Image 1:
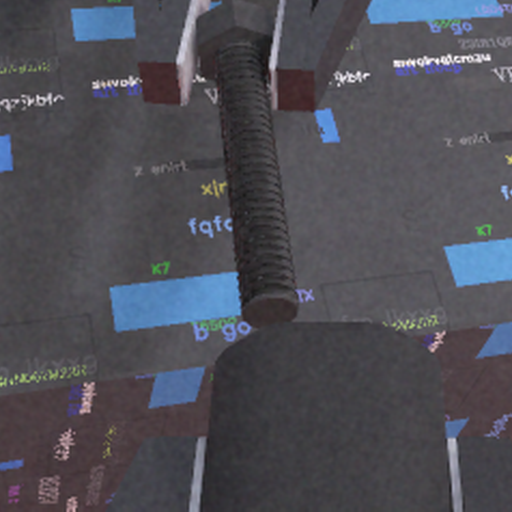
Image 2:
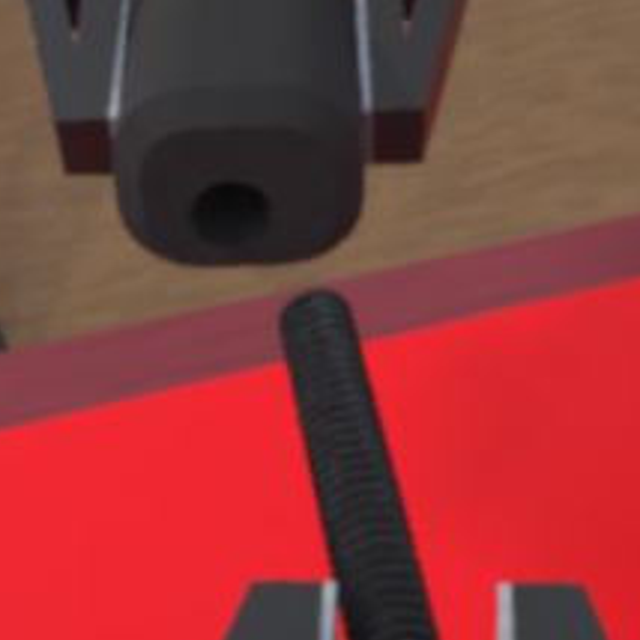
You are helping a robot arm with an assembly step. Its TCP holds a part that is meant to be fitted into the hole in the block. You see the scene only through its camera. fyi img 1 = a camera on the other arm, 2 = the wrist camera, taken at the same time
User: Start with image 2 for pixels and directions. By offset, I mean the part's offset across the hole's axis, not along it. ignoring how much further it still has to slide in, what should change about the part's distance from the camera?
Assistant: make it closer

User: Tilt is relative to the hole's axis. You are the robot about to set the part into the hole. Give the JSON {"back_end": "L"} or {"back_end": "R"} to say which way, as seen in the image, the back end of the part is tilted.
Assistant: {"back_end": "R"}

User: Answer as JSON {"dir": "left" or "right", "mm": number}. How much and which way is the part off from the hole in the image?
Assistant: {"dir": "right", "mm": 7}

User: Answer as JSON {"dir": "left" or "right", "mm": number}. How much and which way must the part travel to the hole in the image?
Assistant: {"dir": "left", "mm": 7}

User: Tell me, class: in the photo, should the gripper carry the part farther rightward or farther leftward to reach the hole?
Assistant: It should carry it farther leftward.
